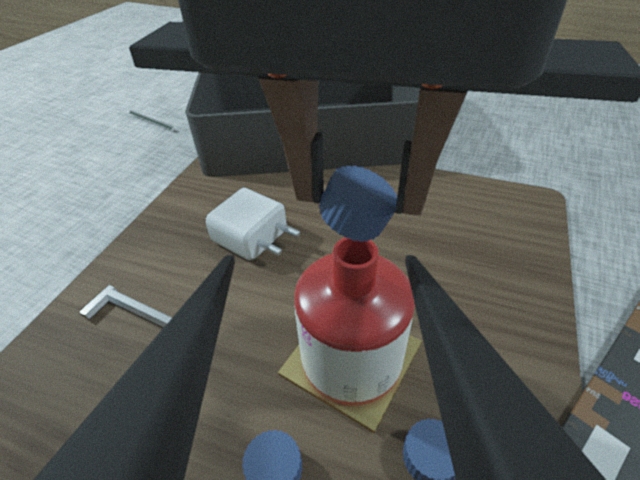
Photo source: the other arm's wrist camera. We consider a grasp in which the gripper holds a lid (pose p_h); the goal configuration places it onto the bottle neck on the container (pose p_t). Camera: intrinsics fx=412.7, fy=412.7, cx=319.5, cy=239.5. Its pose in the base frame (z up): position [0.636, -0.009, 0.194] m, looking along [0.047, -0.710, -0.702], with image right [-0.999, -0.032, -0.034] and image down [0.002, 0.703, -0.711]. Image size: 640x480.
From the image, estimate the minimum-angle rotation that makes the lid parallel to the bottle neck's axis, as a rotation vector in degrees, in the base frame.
[2, 21, 0]
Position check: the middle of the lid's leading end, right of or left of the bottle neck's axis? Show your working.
Leading end at [351, 214], bottle neck at [355, 251]
Gap along the axis ≈ 19.5 mm
Pushed straight on, it lands at [350, 253]
Its miss has a component of 5.2 px left
Scale that way ≈ 2.66 px/mm
Offset = 5.2 / 2.66 = 2.0 mm
Answer: Left
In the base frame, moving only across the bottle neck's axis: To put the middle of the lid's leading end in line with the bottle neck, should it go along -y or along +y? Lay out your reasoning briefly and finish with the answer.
Move right ≈ 2.0 mm, along [-1.00, 0.05, 0.00]
Move farther from the camera ≈ 1.5 mm, along [-0.05, -1.00, 0.00]
y: 2.0 × 0.05 + 1.5 × -1.0 = -1.4 mm
Answer: -y
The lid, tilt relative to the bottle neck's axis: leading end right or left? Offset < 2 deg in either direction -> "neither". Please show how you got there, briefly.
Leading end at [351, 214]
10 mm back along its center line: [363, 194]
If it were straight, that would be at [351, 191]
The difference has a component of 11.3 px right
At about 3.07 px/mm, that's 11.3 / 3.07 = 3.7 mm
Its tail end leans asin(3.7 / 10) = 22° that way, so its leading end points left
Answer: Left
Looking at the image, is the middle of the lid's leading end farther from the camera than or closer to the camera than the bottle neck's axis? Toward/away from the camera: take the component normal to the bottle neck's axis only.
Closer
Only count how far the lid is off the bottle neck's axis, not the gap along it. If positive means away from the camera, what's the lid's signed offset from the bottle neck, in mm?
-1.5 mm
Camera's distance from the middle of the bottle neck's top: 15.7 cm
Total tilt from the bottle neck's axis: 22 deg
